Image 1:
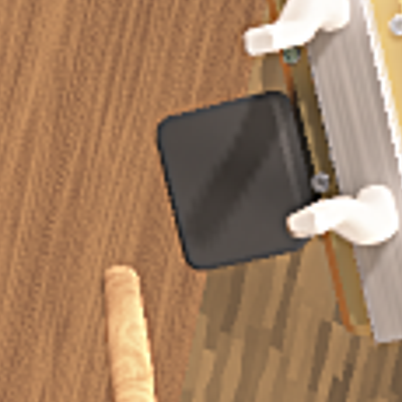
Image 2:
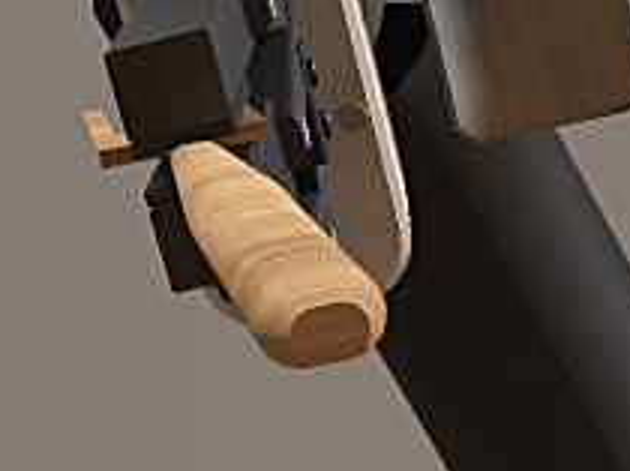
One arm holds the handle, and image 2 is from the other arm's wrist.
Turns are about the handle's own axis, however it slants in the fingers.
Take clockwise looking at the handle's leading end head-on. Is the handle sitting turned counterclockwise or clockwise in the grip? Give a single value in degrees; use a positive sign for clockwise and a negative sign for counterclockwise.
5.2

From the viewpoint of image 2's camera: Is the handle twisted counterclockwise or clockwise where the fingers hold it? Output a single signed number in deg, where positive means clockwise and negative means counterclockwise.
5.2

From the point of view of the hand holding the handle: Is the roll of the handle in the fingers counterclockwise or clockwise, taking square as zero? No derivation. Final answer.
Counterclockwise

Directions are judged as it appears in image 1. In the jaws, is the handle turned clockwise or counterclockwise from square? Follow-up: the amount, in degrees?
Counterclockwise, 5.2°
